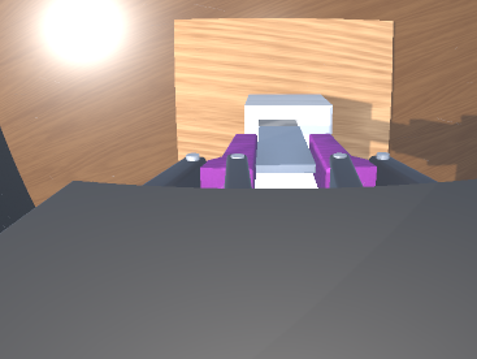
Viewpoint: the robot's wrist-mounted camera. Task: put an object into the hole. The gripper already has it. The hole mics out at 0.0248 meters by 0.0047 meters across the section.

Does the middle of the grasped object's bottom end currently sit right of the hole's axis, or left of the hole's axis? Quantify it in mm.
0 mm
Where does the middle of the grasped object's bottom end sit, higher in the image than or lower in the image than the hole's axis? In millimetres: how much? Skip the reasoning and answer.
Lower, 1 mm
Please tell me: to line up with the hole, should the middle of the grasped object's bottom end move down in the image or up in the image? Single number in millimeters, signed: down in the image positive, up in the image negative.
-1
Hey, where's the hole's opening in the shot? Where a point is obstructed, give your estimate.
(278, 122)
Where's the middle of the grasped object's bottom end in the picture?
(279, 128)
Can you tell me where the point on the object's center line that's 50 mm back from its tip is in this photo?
(283, 152)
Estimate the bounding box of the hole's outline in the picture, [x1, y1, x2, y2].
[258, 118, 297, 126]
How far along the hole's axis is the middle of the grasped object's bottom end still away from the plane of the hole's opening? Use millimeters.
Hard to tell from nearly end-on: probably 0 to 19 mm. A look from the side would help.
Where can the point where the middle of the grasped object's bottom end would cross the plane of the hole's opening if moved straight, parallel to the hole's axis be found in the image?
(278, 123)
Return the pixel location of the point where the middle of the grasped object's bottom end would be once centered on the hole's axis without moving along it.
(278, 127)
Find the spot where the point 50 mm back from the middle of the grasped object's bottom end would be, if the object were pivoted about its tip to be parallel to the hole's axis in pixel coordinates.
(282, 152)
